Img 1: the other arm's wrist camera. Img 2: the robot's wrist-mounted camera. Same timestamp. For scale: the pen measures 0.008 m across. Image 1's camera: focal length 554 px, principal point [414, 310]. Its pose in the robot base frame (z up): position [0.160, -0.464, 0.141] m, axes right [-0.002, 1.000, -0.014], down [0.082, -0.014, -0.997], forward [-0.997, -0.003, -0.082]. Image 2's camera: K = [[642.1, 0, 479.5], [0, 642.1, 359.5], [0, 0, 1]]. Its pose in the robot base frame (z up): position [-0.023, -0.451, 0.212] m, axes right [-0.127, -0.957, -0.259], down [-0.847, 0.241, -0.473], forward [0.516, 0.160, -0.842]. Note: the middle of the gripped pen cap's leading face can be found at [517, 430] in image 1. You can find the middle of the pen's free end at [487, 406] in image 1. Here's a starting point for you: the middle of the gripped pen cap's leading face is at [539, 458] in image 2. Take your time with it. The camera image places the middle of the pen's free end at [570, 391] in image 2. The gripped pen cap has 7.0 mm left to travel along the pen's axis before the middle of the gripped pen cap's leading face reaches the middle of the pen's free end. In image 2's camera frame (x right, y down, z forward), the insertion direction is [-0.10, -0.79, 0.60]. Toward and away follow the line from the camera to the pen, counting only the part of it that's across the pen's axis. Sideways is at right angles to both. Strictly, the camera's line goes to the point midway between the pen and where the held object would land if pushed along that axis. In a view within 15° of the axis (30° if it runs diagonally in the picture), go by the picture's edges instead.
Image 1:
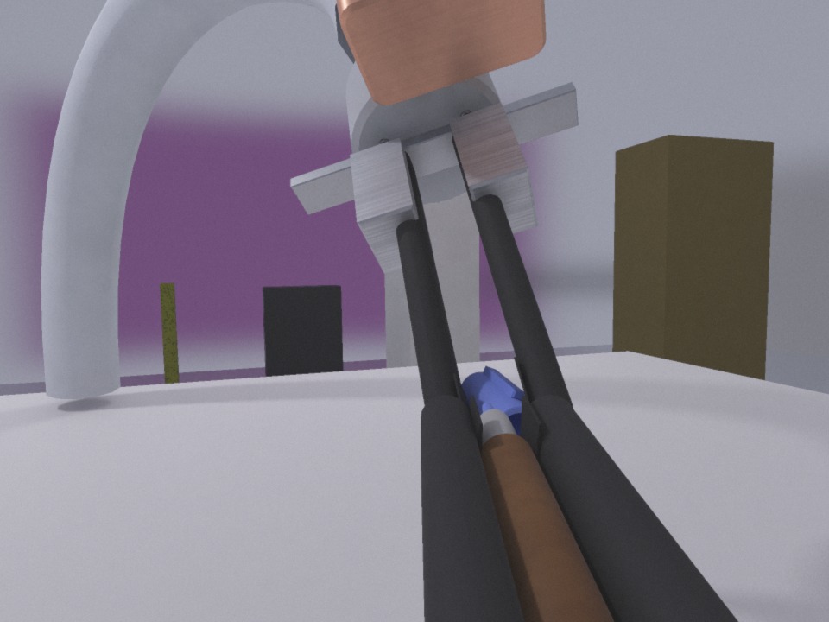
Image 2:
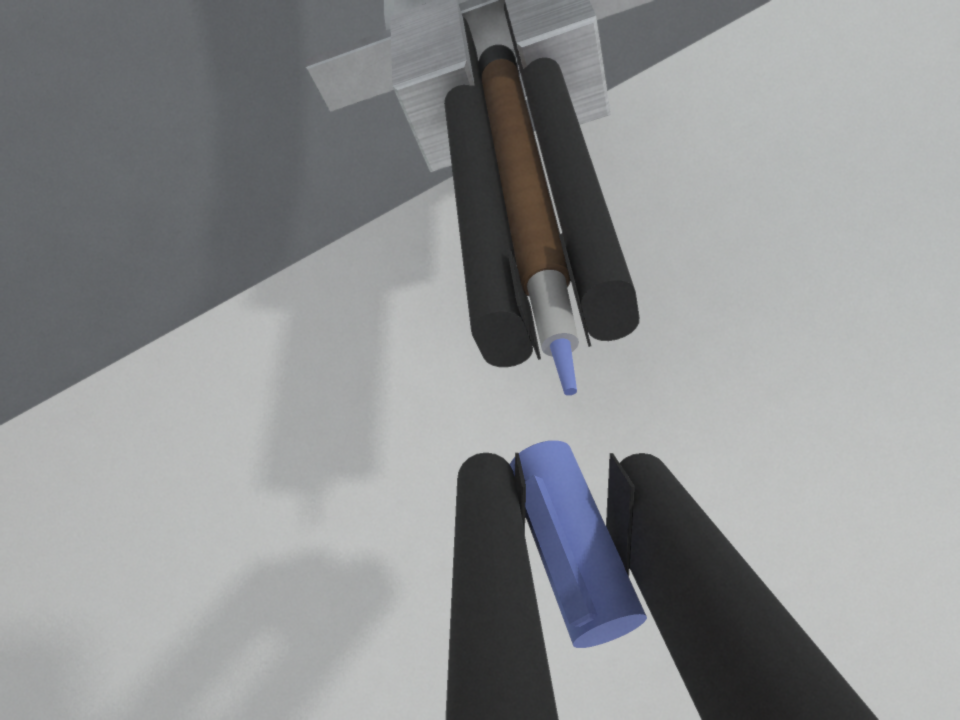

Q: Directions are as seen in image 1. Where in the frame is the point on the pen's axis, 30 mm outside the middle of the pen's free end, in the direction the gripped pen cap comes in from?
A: [473, 370]

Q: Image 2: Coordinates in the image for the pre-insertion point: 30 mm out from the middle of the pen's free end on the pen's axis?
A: [606, 553]

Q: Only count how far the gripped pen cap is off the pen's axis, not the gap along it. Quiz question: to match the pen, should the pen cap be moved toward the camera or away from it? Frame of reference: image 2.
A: Toward it

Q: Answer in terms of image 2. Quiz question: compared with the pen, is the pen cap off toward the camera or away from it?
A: Away from it

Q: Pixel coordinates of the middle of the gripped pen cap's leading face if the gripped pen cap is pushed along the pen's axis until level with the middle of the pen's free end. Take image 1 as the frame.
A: [523, 441]

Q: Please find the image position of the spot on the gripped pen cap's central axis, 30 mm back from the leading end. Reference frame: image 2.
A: [603, 616]

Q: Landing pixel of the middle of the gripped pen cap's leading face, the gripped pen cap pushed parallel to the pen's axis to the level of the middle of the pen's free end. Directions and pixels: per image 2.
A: [533, 426]

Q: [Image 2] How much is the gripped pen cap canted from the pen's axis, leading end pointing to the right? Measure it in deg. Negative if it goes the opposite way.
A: -11.2

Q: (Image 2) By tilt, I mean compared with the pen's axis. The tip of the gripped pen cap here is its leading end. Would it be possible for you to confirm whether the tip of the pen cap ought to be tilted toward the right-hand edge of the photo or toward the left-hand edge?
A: It ought to be tilted toward the right-hand edge.

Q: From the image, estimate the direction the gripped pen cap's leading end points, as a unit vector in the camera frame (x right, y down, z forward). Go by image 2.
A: [-0.29, -0.74, 0.61]

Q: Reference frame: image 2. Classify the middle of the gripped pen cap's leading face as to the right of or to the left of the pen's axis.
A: left

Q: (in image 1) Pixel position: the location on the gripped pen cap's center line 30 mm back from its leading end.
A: [481, 393]

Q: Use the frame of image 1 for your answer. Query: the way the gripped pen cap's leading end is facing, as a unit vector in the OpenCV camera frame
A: [0.19, 0.17, -0.97]
